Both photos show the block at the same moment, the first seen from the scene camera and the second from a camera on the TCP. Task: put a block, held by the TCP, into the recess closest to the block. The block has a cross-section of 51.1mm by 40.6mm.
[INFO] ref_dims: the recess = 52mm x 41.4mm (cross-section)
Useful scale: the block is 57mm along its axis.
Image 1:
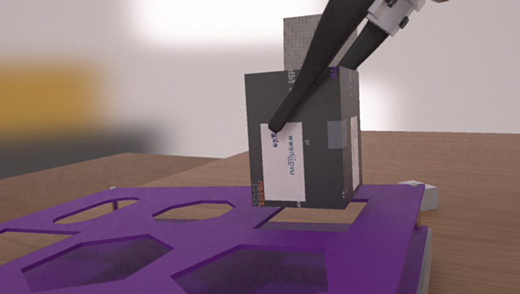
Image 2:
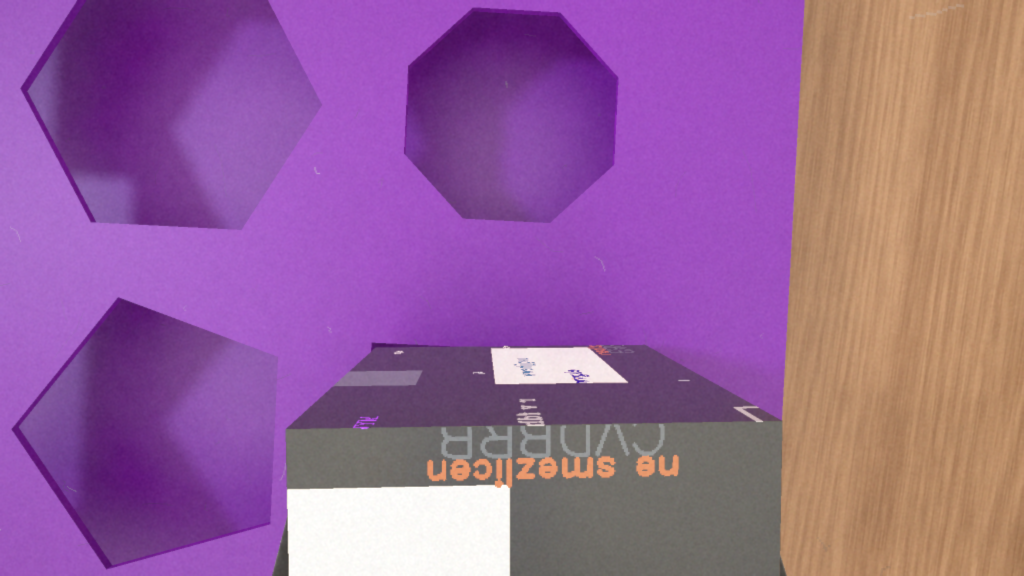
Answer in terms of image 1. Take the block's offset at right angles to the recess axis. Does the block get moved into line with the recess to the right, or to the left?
right
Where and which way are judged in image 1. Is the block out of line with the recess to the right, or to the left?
left
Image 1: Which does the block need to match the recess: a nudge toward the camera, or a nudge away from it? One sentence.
It needs a nudge toward the camera.
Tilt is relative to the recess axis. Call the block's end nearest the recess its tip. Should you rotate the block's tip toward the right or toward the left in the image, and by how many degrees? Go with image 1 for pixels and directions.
Toward the right, 3°
